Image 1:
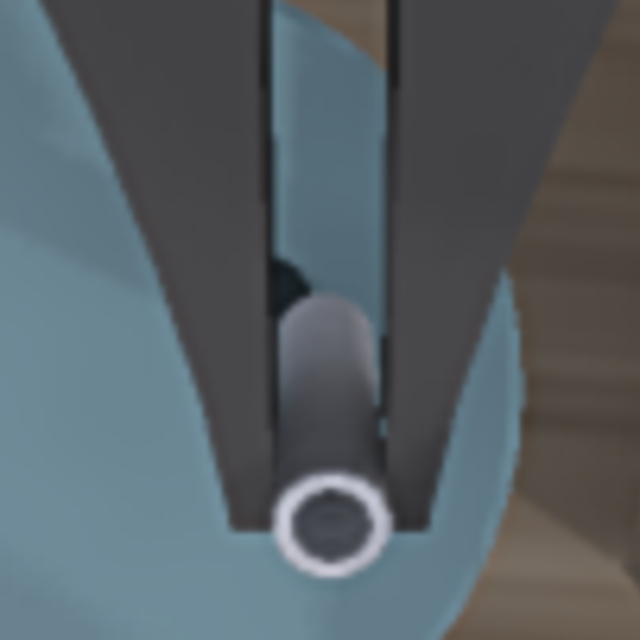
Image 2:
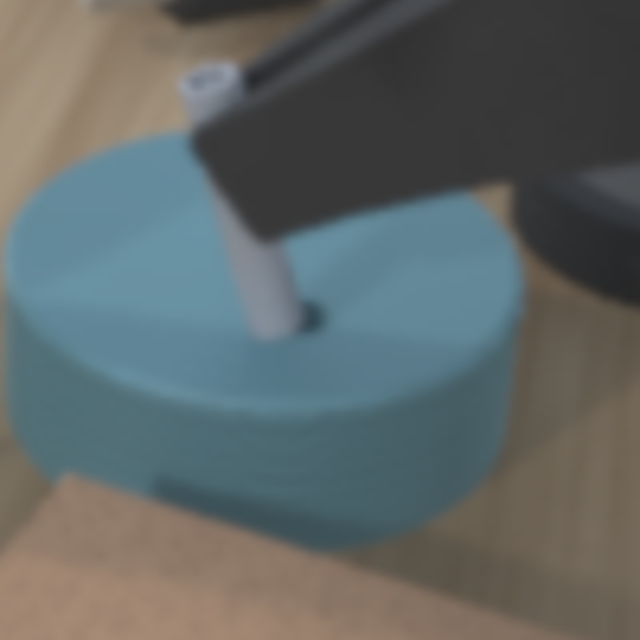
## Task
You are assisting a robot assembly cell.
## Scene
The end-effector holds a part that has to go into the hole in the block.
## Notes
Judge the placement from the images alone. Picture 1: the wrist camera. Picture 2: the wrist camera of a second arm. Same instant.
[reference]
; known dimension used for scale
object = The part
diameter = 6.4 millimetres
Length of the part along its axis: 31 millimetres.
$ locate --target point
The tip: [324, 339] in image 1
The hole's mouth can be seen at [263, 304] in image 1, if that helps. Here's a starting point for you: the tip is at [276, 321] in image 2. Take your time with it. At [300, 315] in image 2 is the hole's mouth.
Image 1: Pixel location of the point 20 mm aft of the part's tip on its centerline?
[329, 450]
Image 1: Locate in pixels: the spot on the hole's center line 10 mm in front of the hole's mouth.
[259, 309]
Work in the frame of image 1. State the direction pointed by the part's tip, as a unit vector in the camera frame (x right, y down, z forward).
[-0.01, -0.51, 0.86]
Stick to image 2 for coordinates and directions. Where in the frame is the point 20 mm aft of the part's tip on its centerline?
[233, 168]
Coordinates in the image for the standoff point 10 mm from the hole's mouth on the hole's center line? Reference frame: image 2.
[306, 240]
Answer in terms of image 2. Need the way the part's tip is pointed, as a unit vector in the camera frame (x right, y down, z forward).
[0.28, 0.86, 0.42]
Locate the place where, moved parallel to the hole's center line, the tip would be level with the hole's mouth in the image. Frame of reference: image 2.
[275, 333]
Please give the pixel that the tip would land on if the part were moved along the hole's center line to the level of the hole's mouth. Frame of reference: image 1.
[324, 337]
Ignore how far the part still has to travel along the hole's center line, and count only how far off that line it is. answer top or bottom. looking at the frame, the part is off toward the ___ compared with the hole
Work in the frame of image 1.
bottom
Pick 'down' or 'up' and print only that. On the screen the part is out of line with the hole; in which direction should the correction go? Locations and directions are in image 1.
up
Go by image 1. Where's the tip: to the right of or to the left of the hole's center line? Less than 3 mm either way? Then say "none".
right
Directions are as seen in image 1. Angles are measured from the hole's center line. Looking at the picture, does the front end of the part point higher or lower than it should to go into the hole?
higher
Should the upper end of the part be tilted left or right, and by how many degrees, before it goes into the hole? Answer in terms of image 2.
Right, 16 degrees
